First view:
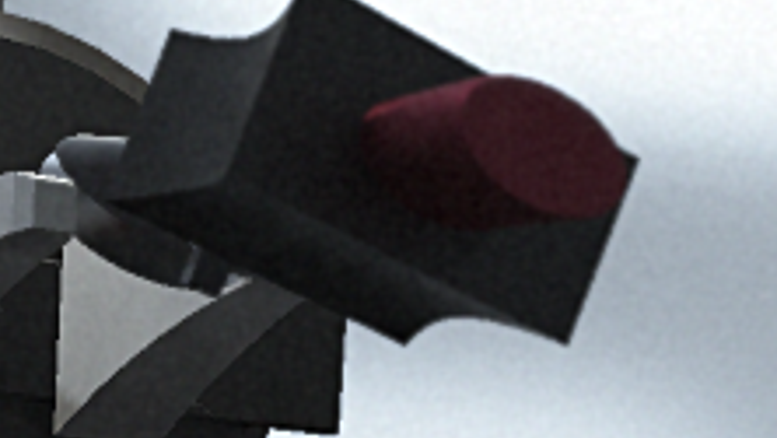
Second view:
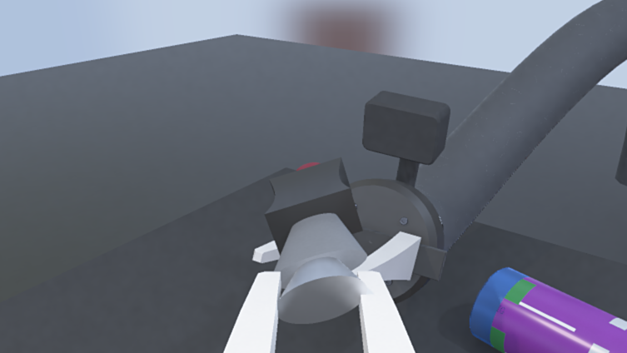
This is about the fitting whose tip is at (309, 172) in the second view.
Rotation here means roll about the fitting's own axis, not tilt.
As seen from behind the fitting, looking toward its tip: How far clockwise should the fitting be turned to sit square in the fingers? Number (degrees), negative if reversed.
17

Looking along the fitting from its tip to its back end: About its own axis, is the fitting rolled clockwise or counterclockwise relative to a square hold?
Clockwise

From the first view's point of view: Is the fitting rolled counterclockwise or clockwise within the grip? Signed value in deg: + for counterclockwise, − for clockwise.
-17

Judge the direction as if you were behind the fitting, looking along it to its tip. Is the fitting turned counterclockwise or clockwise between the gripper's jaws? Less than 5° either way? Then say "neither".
Counterclockwise
